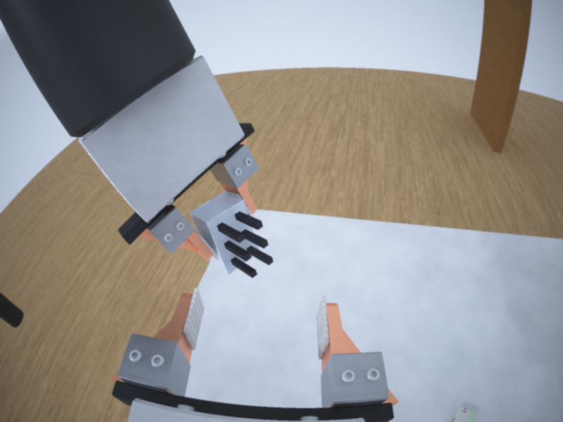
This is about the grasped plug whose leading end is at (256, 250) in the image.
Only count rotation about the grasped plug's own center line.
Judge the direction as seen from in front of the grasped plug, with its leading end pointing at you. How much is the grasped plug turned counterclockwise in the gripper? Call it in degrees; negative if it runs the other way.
-14
